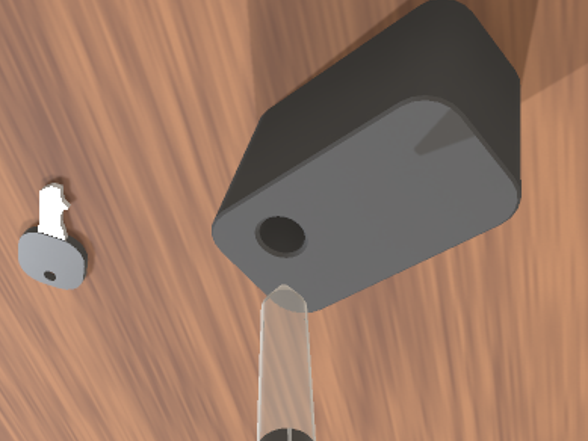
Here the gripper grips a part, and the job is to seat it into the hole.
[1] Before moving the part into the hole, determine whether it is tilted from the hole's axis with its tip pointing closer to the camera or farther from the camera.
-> farther
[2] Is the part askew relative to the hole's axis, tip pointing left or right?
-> left
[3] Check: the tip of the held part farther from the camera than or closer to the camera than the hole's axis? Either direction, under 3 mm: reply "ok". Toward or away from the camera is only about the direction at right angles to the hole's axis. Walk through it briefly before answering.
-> Tip at (283, 289), hole at (281, 237)
Gap along the axis ≈ 19.8 mm
Pushed straight in, it lands at (304, 222)
Its miss has a component of 21.3 px closer to the camera
Scale that way ≈ 3.72 px/mm
Offset = 21.3 / 3.72 = 5.7 mm
So: closer
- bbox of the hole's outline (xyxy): [258, 218, 304, 255]
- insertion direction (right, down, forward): [0.22, -0.63, 0.74]
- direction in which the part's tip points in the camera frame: [0.00, -0.44, 0.90]
